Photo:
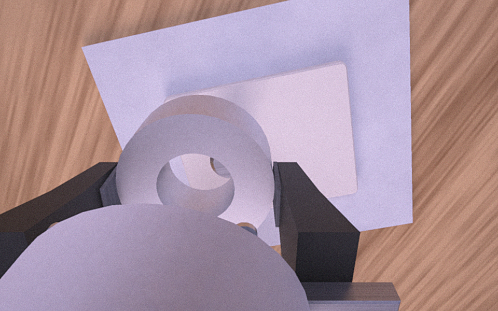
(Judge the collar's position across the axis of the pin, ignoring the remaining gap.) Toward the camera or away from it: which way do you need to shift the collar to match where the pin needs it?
Away
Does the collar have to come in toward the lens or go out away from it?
out
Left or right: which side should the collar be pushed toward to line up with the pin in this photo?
right
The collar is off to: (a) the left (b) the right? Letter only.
a
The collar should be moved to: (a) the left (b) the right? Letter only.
b
